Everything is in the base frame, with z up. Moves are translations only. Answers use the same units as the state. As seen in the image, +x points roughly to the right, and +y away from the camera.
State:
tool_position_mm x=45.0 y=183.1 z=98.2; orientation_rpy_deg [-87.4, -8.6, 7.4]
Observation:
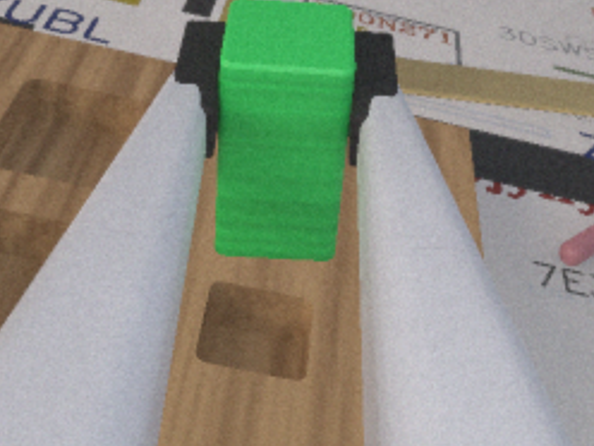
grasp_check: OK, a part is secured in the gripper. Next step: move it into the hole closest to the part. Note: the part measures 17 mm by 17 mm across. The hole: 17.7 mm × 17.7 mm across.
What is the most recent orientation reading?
[-87.4, -8.6, 7.4]
